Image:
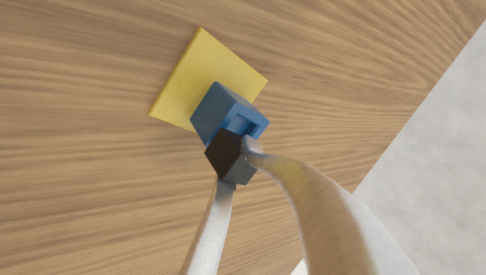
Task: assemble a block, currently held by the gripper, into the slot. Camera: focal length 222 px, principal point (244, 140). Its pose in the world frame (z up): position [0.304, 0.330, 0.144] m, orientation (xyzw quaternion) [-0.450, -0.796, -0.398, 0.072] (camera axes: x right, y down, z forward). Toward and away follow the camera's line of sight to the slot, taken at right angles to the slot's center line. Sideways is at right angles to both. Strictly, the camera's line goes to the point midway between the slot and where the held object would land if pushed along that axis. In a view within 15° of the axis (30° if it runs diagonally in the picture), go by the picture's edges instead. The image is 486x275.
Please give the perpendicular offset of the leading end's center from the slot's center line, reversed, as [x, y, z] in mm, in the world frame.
[-8.0, 12.2, 0.0]
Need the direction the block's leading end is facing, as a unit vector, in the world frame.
[0.03, 0.01, -1.00]
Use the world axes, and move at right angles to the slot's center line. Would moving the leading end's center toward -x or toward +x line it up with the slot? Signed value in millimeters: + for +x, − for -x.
-8
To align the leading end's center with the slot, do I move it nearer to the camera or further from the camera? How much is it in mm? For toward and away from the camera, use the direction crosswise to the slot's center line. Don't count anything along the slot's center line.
8 mm further
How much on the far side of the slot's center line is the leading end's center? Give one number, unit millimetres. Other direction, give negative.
-8
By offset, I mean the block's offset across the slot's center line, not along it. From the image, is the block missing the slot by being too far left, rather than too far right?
Yes
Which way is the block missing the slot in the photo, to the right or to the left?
It's missing it to the left.
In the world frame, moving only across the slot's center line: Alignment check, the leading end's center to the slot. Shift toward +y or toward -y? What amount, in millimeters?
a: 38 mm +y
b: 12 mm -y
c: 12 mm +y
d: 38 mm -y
c
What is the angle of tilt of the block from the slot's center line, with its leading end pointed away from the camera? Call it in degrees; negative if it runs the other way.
1
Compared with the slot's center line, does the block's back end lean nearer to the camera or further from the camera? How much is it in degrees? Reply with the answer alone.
1 degree nearer
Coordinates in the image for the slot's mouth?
(239, 133)
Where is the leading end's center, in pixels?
(223, 143)
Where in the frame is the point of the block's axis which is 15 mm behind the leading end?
(234, 158)
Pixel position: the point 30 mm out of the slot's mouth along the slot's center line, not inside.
(262, 161)
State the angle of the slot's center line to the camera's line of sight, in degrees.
46
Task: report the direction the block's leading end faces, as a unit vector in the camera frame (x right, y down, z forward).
[-0.48, -0.54, 0.69]
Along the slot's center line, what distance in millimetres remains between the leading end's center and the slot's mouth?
7 mm
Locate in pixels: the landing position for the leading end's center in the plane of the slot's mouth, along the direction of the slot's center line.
(219, 137)
